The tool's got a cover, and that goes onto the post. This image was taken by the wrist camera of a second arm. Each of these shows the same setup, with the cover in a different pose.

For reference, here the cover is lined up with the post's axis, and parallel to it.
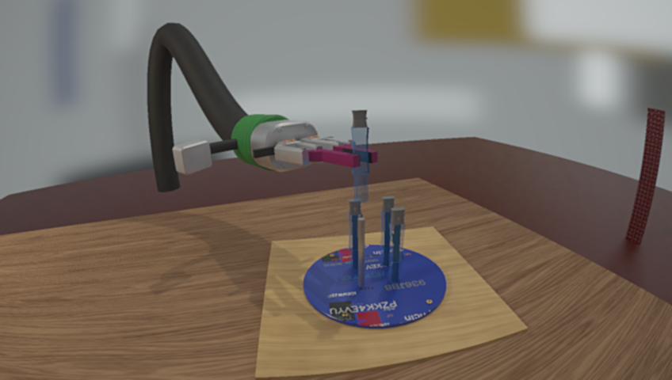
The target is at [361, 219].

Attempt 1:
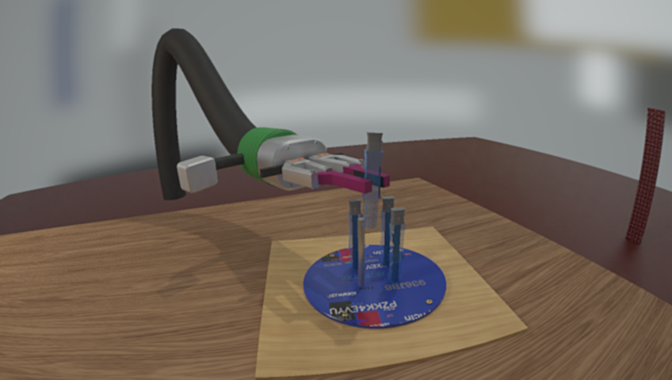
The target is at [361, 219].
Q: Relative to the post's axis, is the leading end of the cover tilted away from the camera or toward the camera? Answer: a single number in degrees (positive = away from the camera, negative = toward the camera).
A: -2.5
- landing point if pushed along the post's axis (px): [369, 226]

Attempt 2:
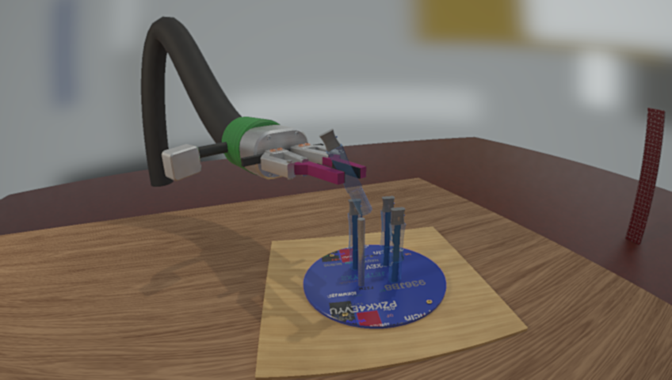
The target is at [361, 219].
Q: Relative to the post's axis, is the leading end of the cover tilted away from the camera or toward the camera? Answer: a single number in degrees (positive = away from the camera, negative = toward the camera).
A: 7.4
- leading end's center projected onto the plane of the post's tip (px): [365, 220]

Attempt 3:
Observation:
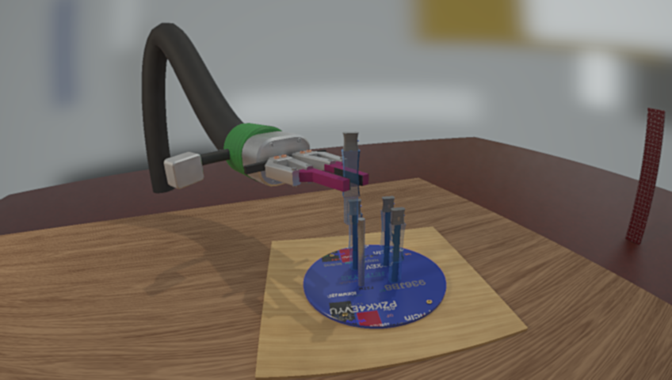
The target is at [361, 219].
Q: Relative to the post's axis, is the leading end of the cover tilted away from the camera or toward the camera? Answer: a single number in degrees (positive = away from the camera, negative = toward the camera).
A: 1.6
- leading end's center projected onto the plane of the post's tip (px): [351, 222]

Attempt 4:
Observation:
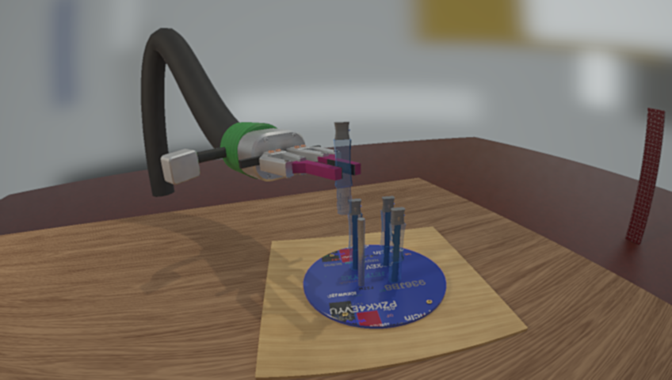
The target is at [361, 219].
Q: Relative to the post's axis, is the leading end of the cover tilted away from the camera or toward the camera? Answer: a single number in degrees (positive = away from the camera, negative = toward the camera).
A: 0.0
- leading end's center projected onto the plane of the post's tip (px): [344, 221]

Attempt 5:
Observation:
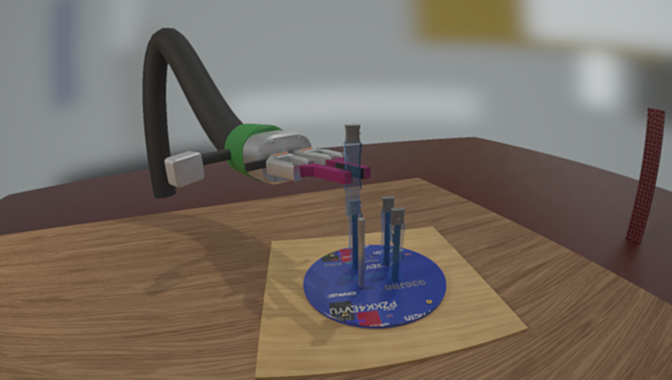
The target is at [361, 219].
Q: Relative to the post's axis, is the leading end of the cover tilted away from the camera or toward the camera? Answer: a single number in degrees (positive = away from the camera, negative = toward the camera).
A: 3.6
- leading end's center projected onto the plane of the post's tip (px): [352, 222]

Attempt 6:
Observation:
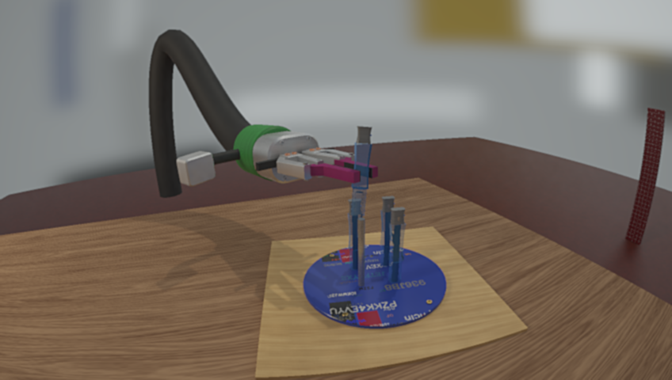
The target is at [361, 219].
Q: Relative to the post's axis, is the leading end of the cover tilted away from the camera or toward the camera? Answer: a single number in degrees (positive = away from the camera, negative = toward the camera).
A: -5.1
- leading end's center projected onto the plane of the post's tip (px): [357, 218]

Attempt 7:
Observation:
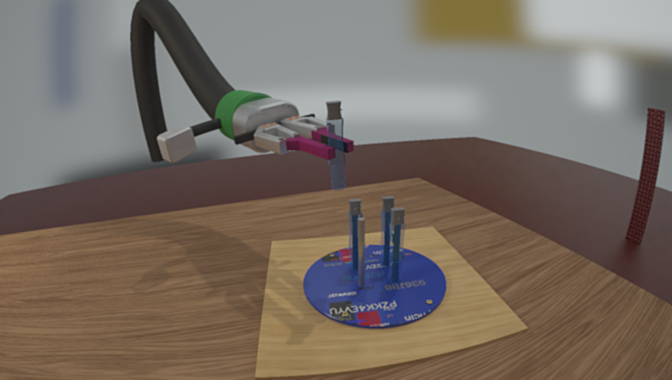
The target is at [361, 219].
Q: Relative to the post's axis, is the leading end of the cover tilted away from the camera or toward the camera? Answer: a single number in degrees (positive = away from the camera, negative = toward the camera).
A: 11.0
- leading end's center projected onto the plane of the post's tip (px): [339, 214]
